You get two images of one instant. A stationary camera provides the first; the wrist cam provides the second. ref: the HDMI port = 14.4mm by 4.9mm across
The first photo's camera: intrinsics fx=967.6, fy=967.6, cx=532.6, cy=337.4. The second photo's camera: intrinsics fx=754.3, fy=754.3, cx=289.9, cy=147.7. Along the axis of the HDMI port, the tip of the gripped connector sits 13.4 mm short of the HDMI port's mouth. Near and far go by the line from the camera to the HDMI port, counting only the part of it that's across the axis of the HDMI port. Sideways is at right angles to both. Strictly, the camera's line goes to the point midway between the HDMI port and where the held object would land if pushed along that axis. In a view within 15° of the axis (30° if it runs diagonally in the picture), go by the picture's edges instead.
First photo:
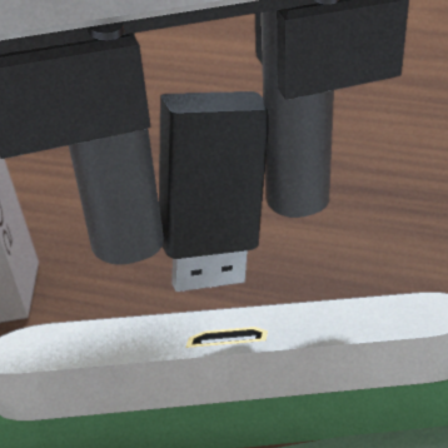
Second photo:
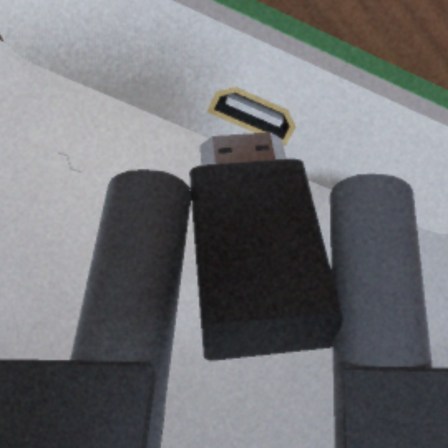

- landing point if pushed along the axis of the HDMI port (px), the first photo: [218, 338]

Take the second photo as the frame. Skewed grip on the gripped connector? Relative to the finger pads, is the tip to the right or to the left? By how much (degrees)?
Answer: 10° left
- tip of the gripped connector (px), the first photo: [207, 281]

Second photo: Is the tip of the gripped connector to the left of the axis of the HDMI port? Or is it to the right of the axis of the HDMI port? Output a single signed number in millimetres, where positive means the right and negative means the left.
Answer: -1.9

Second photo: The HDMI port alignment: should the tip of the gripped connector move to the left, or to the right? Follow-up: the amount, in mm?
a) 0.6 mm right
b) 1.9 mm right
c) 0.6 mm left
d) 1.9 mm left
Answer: b
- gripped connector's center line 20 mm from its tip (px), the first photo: [211, 197]
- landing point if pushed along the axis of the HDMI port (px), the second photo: [243, 113]
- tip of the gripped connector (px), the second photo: [241, 143]

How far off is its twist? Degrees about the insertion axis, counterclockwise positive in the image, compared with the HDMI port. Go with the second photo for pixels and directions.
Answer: +25

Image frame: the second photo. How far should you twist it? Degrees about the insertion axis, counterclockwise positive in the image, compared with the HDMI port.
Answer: -25
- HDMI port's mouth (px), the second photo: [254, 113]

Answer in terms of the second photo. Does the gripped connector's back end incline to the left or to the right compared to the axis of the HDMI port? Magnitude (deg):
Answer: 9° right

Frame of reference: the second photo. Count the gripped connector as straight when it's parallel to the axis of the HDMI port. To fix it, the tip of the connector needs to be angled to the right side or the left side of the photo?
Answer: It needs to be angled to the right side.
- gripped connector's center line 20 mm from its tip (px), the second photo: [254, 227]
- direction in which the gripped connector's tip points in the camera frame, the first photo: [-0.23, 0.78, 0.58]
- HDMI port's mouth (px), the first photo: [228, 336]

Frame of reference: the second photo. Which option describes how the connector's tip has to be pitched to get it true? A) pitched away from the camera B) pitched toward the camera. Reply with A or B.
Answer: A

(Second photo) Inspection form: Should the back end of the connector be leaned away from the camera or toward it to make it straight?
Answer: The back end should be leaned 14° toward the camera.
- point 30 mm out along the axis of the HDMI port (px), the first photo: [202, 203]
